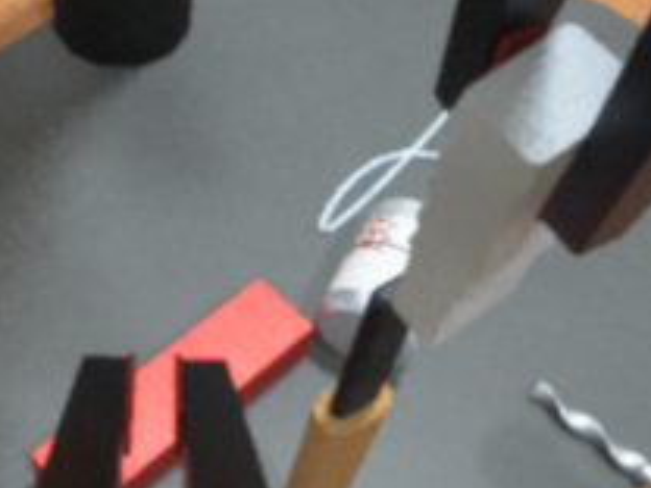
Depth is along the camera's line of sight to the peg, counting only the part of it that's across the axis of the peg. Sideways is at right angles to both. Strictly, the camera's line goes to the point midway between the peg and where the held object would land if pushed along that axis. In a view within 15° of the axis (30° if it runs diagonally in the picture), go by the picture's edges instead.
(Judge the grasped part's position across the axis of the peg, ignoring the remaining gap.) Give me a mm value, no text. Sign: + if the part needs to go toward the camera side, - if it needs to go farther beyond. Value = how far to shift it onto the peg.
-10

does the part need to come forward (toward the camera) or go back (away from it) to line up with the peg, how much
back, 10 mm

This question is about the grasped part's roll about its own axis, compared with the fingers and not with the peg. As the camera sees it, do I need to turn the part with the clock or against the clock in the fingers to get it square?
with

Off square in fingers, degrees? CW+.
-7°

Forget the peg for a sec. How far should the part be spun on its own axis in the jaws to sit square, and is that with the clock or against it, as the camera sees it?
7 degrees with the clock

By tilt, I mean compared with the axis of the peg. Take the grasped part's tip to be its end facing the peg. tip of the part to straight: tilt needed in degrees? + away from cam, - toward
-12°

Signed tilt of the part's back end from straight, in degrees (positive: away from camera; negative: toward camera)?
-12°

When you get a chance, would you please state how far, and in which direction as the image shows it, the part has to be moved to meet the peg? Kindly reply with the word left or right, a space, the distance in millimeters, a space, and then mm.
left 8 mm
